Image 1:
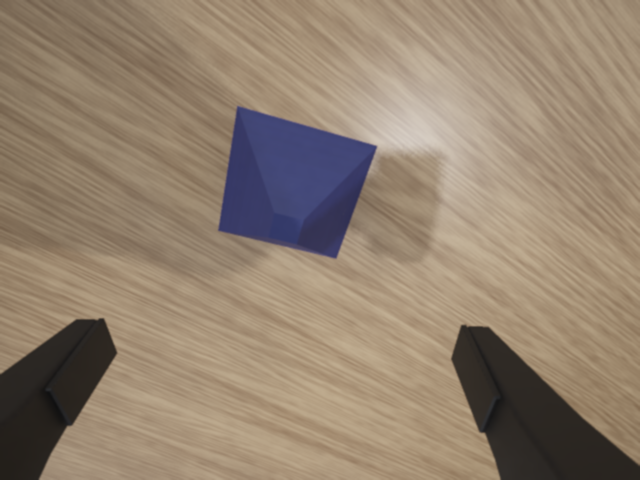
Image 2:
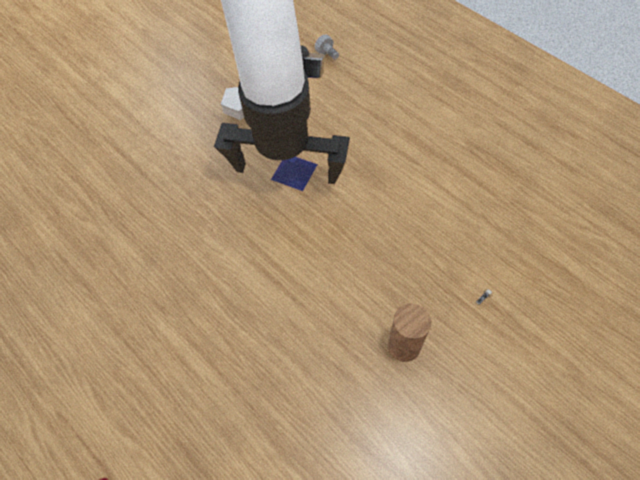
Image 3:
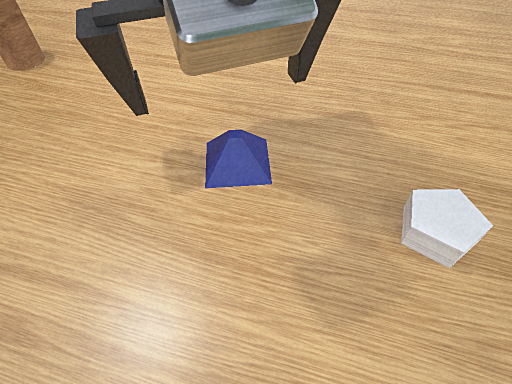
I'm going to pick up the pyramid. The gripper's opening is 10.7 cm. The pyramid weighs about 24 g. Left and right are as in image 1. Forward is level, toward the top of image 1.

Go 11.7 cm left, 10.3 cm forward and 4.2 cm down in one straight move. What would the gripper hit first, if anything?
The pyramid
